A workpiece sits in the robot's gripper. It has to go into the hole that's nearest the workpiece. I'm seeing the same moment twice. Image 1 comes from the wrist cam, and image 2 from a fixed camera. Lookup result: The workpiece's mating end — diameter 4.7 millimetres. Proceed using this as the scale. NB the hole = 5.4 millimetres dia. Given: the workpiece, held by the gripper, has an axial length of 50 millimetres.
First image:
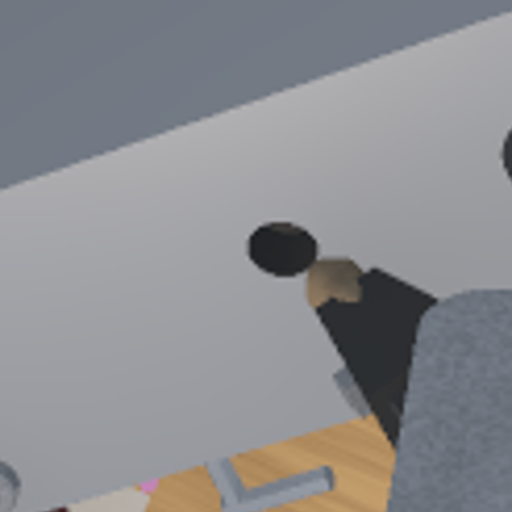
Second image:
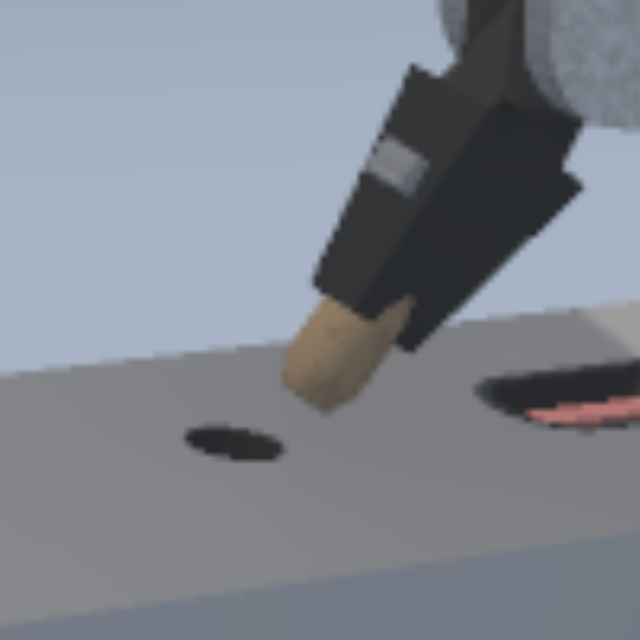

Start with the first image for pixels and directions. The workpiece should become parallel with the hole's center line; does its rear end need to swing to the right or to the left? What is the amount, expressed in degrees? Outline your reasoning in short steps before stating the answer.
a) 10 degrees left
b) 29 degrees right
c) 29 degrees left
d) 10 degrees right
Leading end at (323, 275)
10 mm back along its center line: (384, 336)
If it were straight, that would be at (314, 364)
The difference has a component of 66.0 px to the right
At about 13.54 px/mm, that's 66.0 / 13.54 = 4.9 mm
Its rear end leans asin(4.9 / 10) = 29° that way, so its leading end points to the left
So: c
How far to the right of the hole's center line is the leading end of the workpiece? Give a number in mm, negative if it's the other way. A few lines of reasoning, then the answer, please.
Leading end at (323, 275), hole at (282, 249)
Gap along the axis ≈ 2.8 mm
Pushed straight in, it lands at (326, 251)
Its miss has a component of 43.4 px to the right
Scale that way ≈ 12.79 px/mm
Offset = 43.4 / 12.79 = 3.4 mm
So: 3.4
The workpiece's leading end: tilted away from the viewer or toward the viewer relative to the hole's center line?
away
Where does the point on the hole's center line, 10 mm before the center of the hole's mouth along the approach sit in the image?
(271, 337)
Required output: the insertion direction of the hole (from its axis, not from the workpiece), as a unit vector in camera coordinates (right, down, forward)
[0.01, -0.66, 0.75]
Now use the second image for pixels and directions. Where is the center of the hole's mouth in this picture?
(235, 443)
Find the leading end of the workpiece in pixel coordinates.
(303, 398)
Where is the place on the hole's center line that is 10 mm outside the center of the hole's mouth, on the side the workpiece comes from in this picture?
(265, 270)
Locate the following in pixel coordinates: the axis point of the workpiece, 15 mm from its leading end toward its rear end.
(464, 173)
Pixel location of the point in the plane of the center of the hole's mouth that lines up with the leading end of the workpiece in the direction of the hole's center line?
(295, 446)
